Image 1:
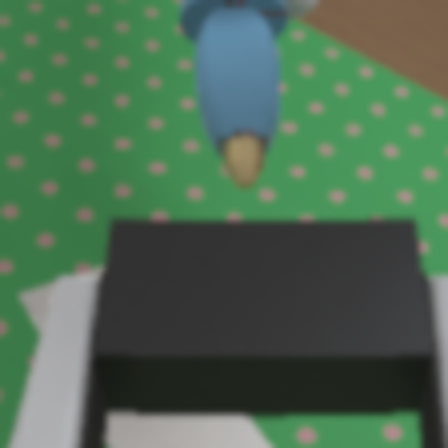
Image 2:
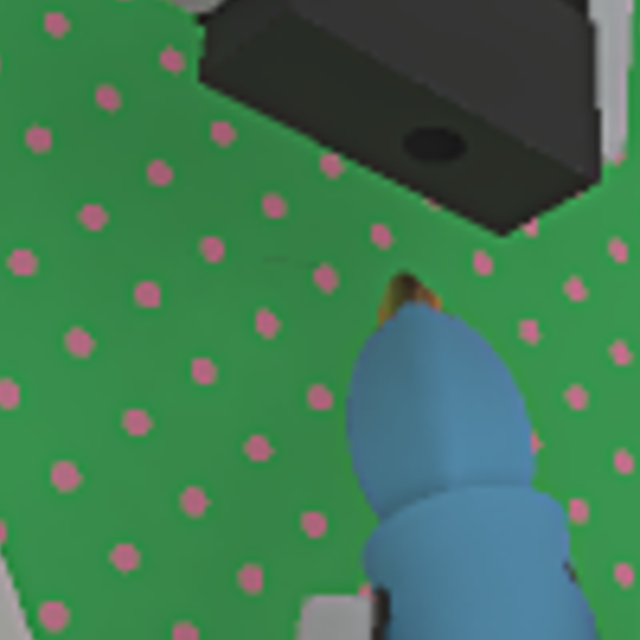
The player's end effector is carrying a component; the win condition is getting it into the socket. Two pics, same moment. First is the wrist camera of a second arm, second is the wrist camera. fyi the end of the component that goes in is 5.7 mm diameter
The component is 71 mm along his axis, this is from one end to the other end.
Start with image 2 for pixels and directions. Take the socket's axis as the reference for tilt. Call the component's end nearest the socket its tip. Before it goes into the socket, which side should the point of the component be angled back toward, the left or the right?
It should be angled back toward the right.
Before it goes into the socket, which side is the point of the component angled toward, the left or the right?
It's angled toward the left.
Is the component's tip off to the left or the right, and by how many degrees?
The left, 13°
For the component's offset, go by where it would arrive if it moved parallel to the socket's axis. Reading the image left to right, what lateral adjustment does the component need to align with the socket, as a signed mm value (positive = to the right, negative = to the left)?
+2 mm
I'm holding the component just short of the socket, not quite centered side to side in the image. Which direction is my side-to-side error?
Leftward.
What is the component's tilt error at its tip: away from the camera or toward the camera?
The tip is off by 9° away from the camera.
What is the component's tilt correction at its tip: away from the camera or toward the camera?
The tip needs 9° toward the camera.
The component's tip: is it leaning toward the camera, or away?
away
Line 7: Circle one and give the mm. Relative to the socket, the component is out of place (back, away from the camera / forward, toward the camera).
Back, away from the camera, 2 mm
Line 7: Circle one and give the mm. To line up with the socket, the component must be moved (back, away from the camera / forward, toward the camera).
Forward, toward the camera, 2 mm
